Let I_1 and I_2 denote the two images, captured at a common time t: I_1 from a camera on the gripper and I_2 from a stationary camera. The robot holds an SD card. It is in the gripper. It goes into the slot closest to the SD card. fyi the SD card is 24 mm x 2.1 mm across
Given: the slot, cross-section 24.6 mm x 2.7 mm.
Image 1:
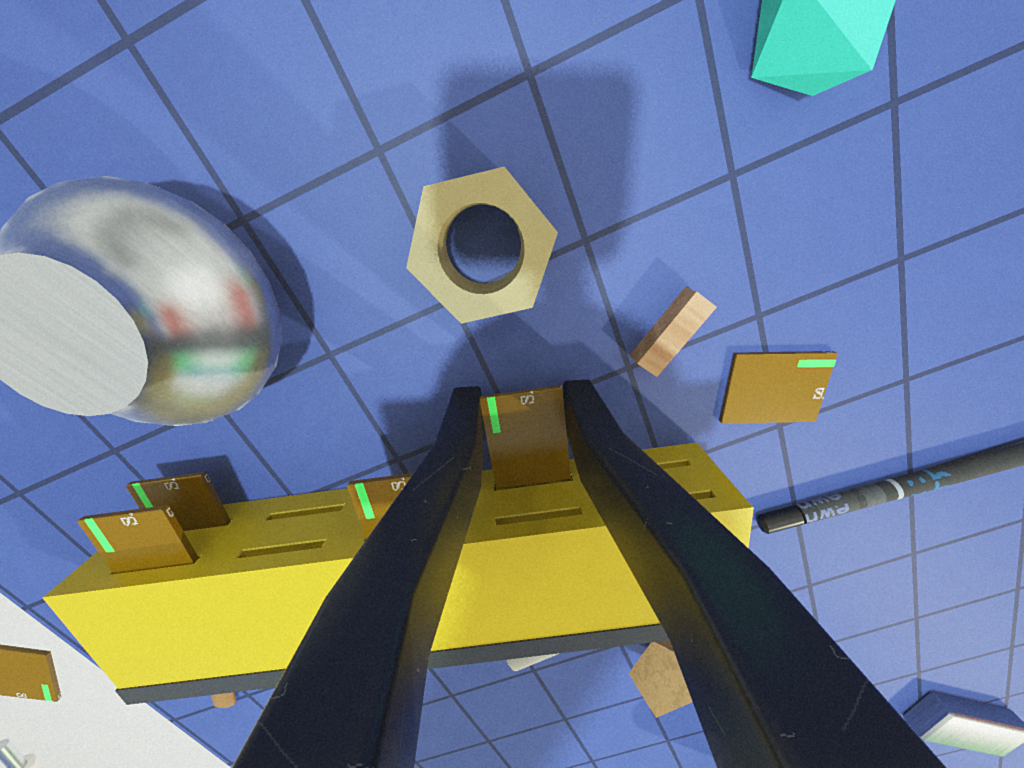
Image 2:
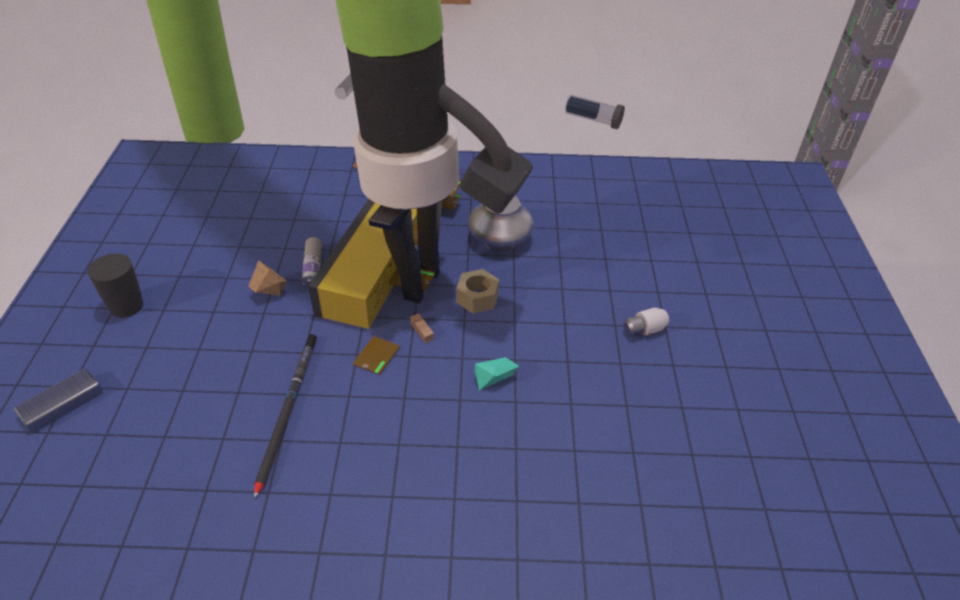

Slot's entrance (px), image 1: [533, 482]
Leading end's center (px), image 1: [533, 482]
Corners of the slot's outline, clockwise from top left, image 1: [495, 484], [570, 474], [572, 480], [495, 490]
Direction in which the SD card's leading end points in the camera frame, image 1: [0.13, 0.91, 0.39]
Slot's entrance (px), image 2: [394, 274]
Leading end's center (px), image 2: [394, 274]
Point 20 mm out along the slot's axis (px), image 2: [416, 279]
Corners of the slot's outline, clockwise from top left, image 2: [399, 263], [399, 266], [389, 284], [388, 282]
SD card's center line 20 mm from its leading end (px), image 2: [416, 279]
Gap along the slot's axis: 0.0 cm
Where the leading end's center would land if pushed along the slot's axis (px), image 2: [394, 274]
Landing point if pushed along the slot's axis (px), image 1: [533, 482]
